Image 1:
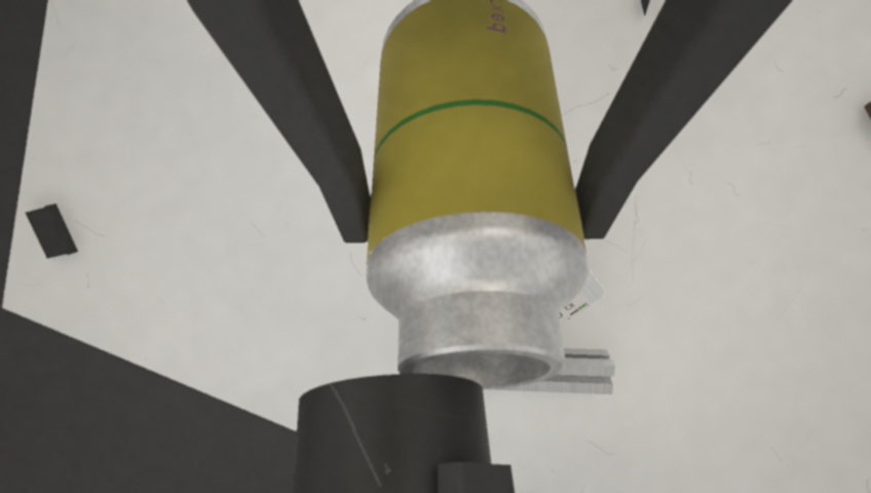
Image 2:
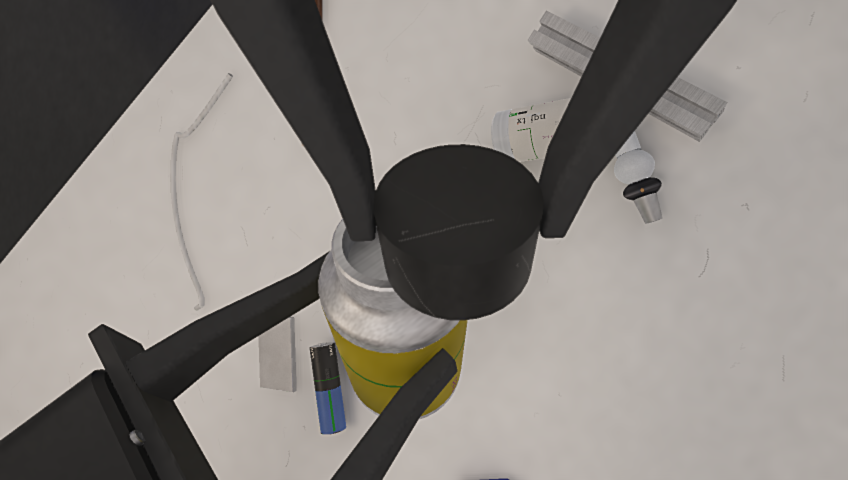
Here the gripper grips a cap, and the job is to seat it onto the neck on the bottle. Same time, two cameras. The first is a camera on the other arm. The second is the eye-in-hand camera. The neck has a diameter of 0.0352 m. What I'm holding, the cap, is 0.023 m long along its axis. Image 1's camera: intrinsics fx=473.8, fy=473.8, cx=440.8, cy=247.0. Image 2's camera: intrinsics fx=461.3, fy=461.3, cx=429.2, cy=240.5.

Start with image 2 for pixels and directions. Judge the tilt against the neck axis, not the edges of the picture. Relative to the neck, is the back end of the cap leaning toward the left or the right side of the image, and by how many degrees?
Toward the left side, 3 degrees
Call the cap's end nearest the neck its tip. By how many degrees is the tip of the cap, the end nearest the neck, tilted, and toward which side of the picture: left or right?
3° to the right
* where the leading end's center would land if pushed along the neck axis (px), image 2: (457, 263)
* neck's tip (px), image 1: (480, 372)
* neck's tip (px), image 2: (391, 239)
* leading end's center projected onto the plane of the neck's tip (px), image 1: (393, 382)
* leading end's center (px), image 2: (457, 257)
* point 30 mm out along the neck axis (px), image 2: (382, 163)
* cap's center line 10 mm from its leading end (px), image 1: (394, 444)
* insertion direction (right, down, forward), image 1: [-0.01, -0.88, 0.48]
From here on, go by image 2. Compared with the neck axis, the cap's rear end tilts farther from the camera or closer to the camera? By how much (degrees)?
3° farther
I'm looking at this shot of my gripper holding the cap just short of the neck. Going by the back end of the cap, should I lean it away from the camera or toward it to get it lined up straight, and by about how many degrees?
Toward the camera, 3°
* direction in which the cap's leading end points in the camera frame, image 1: [-0.08, -0.87, 0.48]
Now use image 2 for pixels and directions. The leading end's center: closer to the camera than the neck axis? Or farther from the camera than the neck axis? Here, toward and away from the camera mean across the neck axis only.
closer
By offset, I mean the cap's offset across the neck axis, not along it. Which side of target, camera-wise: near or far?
Near.
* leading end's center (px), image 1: (392, 396)
